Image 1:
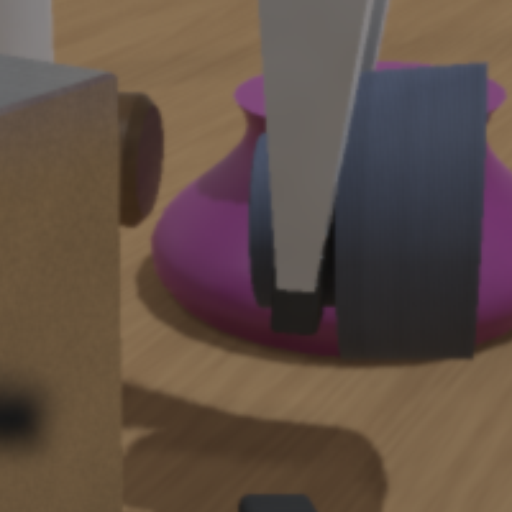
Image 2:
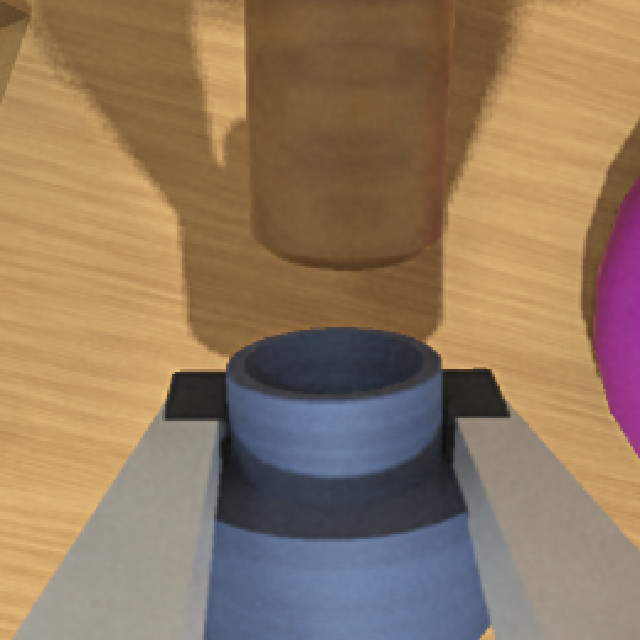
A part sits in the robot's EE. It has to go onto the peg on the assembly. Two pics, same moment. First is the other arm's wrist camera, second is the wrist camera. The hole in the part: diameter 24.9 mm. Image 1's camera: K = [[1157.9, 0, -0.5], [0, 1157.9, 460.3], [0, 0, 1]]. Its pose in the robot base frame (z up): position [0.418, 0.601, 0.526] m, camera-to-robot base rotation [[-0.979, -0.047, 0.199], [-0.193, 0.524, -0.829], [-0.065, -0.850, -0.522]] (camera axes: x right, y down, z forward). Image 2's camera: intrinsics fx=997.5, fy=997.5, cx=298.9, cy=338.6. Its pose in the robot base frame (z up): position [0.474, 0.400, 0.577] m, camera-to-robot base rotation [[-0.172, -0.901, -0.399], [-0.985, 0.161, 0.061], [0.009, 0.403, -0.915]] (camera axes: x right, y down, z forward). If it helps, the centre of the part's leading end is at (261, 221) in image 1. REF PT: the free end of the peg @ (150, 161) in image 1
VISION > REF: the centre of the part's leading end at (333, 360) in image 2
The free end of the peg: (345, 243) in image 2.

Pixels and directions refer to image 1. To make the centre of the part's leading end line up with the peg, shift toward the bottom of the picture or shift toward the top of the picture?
up
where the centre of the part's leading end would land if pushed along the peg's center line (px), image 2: (334, 221)
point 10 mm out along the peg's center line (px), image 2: (344, 320)
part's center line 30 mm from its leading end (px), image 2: (339, 551)

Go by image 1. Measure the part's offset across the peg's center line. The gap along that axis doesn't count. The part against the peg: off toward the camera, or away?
away
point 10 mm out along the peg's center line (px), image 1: (207, 164)

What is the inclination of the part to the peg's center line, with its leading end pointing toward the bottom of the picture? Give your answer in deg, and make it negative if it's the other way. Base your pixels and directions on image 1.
5

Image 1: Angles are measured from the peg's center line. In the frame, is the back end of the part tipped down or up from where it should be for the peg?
up
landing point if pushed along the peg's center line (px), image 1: (149, 214)
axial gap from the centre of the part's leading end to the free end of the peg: 19.9 mm
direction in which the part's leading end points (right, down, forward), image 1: [-0.94, -0.04, 0.35]
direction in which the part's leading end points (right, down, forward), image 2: [-0.04, -0.95, -0.32]
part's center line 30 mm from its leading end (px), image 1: (446, 215)
